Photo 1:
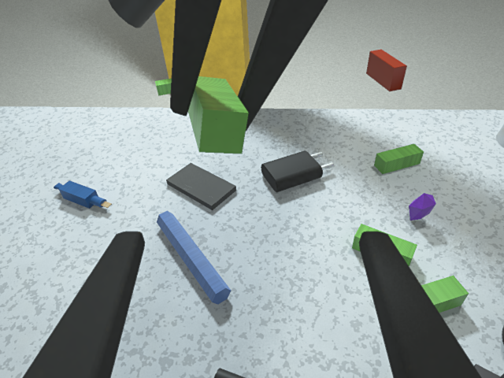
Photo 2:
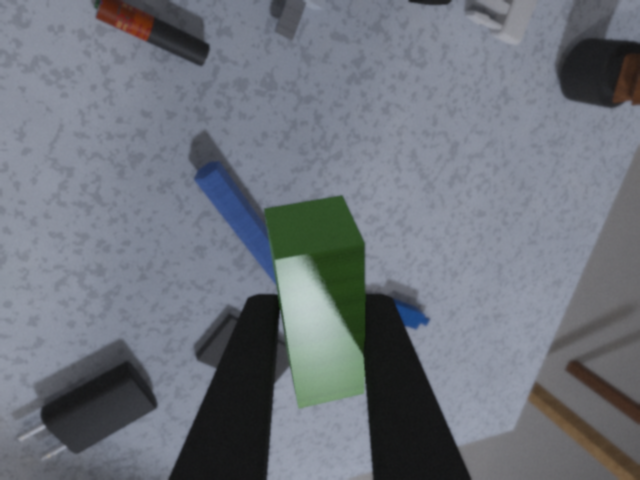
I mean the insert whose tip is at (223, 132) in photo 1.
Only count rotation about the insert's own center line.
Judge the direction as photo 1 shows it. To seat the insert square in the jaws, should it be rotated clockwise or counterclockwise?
Clockwise
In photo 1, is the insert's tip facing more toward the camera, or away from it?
Toward
